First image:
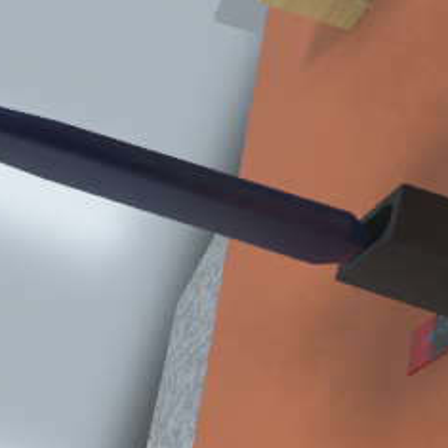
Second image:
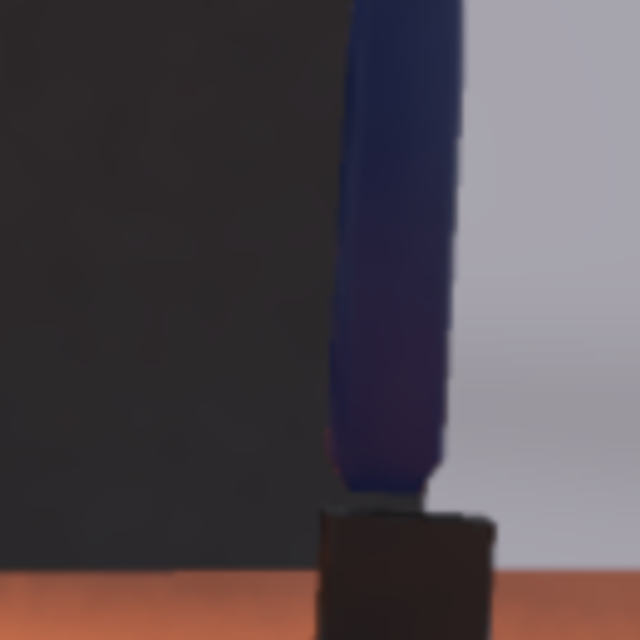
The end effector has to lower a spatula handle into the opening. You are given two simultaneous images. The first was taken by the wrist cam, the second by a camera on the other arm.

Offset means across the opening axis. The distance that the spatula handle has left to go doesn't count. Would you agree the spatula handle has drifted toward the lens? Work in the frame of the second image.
No
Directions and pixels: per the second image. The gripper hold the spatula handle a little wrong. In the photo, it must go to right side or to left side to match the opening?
Right side
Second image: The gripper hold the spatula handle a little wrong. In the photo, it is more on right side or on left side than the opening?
Left side
